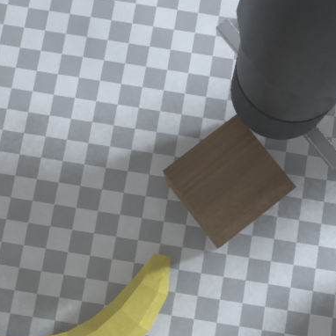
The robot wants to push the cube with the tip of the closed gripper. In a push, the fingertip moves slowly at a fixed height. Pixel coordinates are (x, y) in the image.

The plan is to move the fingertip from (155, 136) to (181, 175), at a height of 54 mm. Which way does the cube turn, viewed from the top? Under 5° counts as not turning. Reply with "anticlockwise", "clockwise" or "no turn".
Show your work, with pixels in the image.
In the image, it goes mostly down.
The center of mass is at (226, 184). Projected to the push's height, it's at (228, 180).
The push's line passes left of the center of mass.
Pushing down, left of the center of mass, turns it counterclockwise.
Answer: anticlockwise
